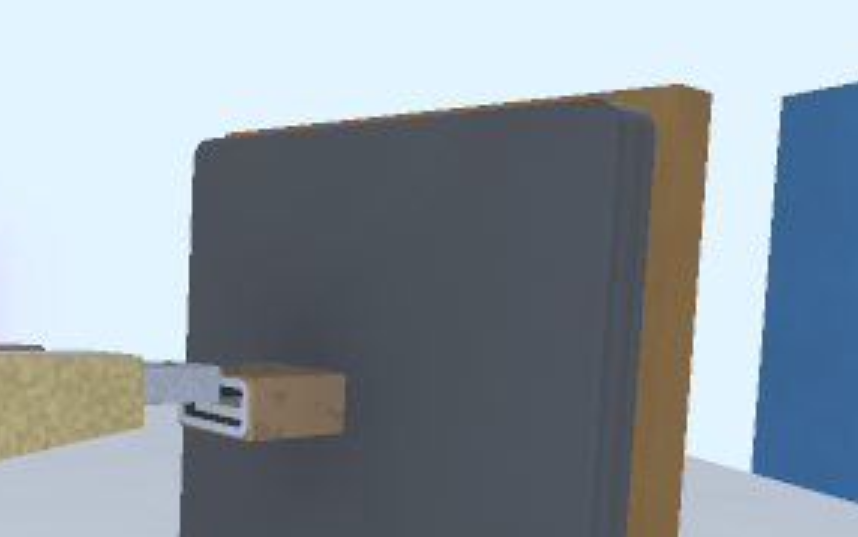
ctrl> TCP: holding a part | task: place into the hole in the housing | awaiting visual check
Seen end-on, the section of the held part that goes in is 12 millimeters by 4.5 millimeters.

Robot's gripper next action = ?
Swing the part's tail end 3° toward the camera, pivoting on its tip. Roll it 2° clockwise, as seen from its tail end. Shift the part 3.0 mm down in the image and 2.8 mm toward the camera. Then guide it straight in.

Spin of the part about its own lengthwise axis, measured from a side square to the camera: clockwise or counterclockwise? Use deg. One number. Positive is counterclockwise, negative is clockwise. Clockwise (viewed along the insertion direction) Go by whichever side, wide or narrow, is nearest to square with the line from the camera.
-5
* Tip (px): (195, 380)
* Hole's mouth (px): (212, 402)
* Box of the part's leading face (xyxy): [170, 360, 221, 401]
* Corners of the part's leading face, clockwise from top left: (171, 360), (221, 365), (221, 401), (170, 393)
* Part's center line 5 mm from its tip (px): (162, 381)
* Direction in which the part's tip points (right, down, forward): [0.80, -0.01, 0.60]

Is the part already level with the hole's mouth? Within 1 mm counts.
Yes
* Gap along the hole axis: 0.5 mm
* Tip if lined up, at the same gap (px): (209, 402)
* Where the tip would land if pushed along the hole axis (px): (198, 380)
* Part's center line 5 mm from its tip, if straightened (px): (163, 381)
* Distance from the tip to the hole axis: 4.1 mm
